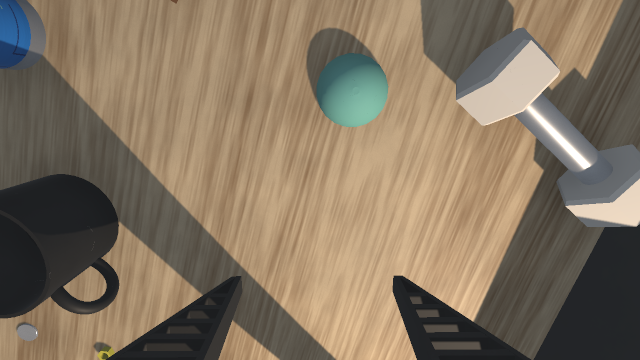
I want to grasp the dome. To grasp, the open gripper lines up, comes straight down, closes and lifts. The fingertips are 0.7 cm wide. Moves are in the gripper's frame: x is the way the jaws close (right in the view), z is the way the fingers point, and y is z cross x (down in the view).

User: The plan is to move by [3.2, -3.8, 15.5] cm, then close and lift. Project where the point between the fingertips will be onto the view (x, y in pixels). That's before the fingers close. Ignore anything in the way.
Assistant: [355, 140]

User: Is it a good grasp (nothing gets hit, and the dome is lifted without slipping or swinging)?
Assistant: No.

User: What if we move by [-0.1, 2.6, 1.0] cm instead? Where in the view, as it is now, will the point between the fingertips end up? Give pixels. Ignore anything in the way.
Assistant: [314, 321]

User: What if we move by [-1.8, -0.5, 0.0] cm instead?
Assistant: [273, 273]

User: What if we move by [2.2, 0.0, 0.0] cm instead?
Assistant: [370, 283]

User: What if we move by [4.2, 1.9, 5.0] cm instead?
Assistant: [391, 264]
